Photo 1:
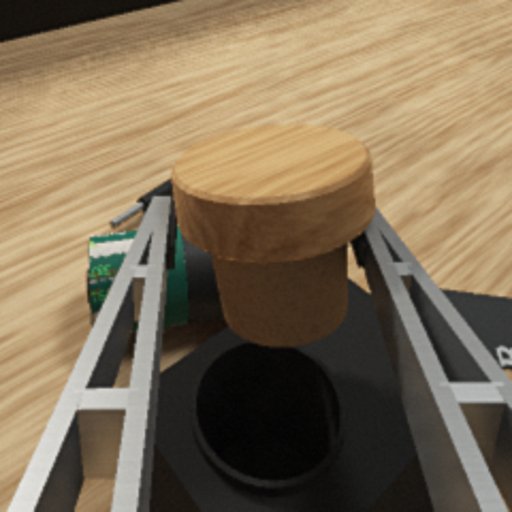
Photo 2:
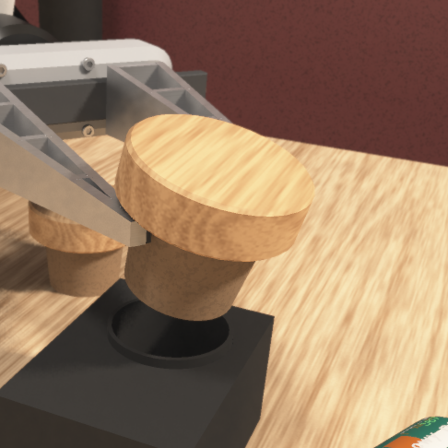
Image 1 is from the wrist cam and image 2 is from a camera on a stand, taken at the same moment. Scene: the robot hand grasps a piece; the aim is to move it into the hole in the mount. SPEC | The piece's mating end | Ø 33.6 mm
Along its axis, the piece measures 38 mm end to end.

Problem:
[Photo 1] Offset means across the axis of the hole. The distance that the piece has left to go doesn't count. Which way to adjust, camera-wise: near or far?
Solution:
Near.

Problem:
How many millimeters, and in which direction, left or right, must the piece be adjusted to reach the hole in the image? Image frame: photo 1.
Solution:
2.9 mm, left

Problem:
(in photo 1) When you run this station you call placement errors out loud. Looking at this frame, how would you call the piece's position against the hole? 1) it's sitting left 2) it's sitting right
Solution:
2

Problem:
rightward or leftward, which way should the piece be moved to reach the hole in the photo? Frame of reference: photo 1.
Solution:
leftward

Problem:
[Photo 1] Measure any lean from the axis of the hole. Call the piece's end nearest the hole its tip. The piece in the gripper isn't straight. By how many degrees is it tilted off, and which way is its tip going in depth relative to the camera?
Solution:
12°, tip toward the camera

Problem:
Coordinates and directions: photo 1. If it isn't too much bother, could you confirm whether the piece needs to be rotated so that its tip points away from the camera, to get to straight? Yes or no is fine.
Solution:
Yes

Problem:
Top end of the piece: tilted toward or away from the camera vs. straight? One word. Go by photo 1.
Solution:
away

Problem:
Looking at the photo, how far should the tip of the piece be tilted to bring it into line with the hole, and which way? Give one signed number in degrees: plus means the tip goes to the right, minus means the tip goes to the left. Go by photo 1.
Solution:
-8°

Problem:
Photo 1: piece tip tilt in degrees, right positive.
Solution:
8
